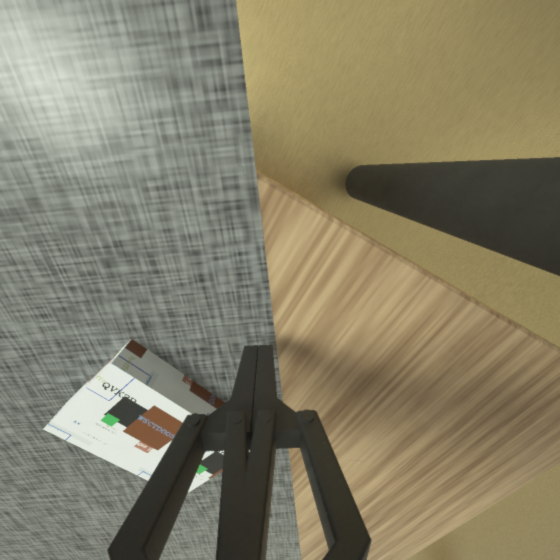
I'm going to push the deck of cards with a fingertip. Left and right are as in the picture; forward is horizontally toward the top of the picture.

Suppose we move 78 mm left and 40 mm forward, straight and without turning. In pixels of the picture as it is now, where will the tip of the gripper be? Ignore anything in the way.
(84, 284)

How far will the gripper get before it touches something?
All the way
